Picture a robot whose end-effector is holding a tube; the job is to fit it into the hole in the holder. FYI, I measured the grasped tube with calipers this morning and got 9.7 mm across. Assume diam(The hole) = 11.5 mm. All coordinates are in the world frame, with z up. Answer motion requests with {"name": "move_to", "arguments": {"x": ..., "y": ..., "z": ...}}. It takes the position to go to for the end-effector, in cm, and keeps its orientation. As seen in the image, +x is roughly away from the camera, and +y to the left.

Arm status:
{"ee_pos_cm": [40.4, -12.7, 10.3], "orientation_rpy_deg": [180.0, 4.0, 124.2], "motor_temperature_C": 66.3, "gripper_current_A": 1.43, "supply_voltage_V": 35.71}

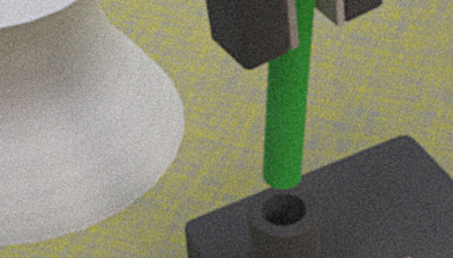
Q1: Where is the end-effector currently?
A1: [40.4, -12.7, 10.3]

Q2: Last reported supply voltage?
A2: 35.71 V

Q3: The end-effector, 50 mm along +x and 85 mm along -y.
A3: {"name": "move_to", "arguments": {"x": 45.4, "y": -21.2, "z": 10.3}}
